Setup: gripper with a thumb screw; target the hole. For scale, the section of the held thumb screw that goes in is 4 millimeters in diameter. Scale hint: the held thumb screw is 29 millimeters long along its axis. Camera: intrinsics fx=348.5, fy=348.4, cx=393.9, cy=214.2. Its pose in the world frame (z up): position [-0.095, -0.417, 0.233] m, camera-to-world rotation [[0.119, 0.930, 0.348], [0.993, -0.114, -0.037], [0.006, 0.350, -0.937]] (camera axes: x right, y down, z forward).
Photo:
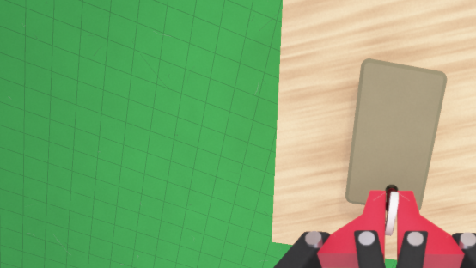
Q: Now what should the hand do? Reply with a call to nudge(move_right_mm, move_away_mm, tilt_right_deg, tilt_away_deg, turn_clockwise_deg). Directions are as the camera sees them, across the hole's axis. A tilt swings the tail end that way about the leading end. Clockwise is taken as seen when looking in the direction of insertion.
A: nudge(0.0, 0.0, 0, 0, 0)
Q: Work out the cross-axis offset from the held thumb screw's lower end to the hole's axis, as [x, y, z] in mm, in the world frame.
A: [0.0, 0.0, 0.0]
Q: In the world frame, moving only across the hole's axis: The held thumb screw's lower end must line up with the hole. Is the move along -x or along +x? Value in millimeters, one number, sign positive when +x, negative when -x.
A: 0.0
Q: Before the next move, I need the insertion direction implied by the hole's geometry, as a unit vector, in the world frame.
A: [0.00, 0.00, -1.00]
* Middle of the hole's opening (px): (391, 190)
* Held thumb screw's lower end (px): (391, 192)
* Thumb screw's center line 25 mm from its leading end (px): (391, 215)
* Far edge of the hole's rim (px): (391, 196)
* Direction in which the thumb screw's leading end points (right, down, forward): [-0.01, -0.35, 0.94]
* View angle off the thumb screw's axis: 17°
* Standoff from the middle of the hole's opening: 2.6 mm
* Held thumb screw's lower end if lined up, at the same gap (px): (391, 192)
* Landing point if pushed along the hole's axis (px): (391, 190)
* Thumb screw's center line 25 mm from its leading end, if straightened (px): (391, 215)
